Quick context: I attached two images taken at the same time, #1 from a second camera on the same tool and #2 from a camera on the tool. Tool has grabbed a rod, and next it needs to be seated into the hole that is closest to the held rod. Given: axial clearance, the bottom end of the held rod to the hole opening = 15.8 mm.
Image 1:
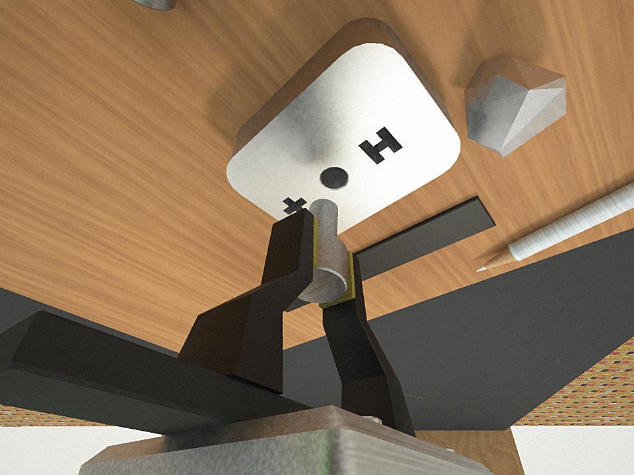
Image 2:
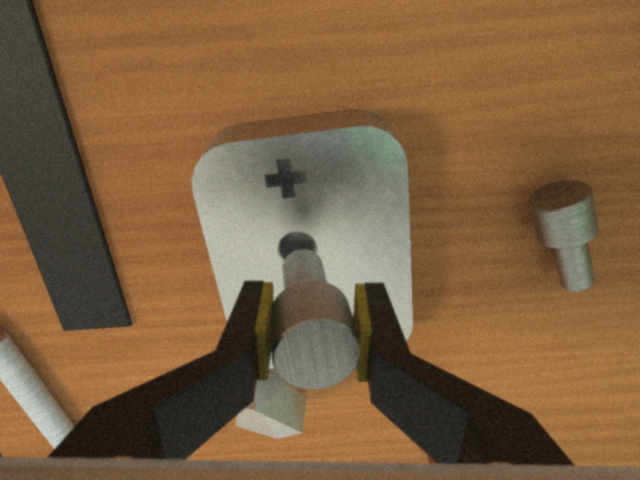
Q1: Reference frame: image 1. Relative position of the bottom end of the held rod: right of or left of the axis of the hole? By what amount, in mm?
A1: Left, 3.8 mm
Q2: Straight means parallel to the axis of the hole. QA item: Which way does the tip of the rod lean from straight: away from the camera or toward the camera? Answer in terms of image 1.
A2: The tip leans 4° away from the camera.
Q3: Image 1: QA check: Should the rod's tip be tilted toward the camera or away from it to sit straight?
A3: The tip should be tilted 4° toward the camera.
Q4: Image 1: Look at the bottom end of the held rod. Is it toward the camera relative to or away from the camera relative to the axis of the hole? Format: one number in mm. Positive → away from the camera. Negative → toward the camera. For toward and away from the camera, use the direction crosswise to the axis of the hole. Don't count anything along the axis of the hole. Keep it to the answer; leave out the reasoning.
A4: 0.8
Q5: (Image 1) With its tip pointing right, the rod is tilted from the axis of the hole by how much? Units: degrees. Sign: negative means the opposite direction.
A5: 3
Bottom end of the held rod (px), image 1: [323, 210]
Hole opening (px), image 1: [334, 179]
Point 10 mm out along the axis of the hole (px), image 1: [334, 197]
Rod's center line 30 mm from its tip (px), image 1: [317, 277]
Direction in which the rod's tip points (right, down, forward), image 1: [0.07, -0.72, 0.69]
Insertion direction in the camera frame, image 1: [0.02, -0.77, 0.64]
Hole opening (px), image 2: [297, 249]
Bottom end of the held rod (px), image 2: [302, 267]
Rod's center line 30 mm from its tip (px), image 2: [315, 345]
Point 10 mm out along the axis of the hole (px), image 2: [297, 267]
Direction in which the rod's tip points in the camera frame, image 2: [-0.11, -0.47, 0.88]
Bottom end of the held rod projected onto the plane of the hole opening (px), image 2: [302, 238]
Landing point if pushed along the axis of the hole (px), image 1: [324, 180]
